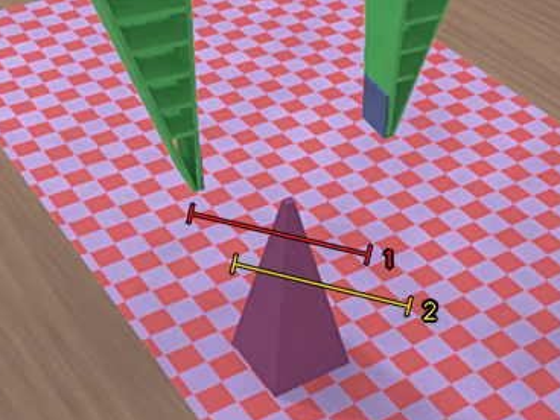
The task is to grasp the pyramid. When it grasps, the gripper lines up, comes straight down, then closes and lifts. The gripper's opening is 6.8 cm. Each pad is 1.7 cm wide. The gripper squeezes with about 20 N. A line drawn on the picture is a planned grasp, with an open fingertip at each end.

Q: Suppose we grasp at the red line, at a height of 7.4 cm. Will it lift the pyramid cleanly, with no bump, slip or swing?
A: No.
